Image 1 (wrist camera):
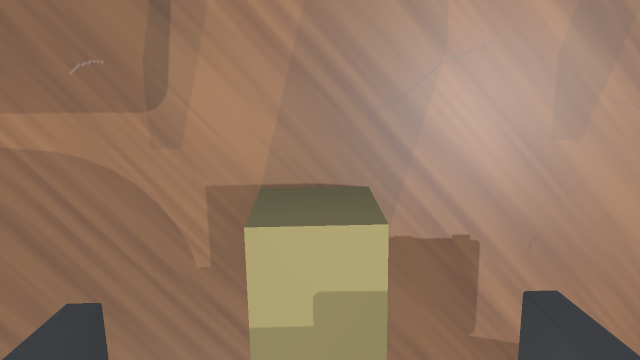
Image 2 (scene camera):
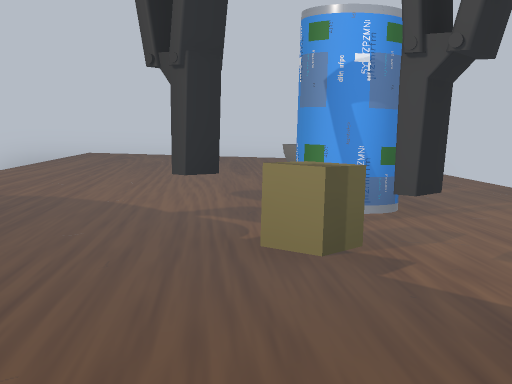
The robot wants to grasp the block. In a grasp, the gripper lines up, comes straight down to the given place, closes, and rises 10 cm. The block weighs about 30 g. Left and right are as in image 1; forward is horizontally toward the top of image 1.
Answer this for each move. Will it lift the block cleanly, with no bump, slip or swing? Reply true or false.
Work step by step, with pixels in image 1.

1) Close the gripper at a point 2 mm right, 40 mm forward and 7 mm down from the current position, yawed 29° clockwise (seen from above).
Open fingertips: (127, 66) and (497, 261)
Their height above the table: 21 mm
Way in: clear.
The fingers overlap it by 14 mm from their tips.
They meet a corner or a slope.
That's too steep for friction to hold.
Answer: false
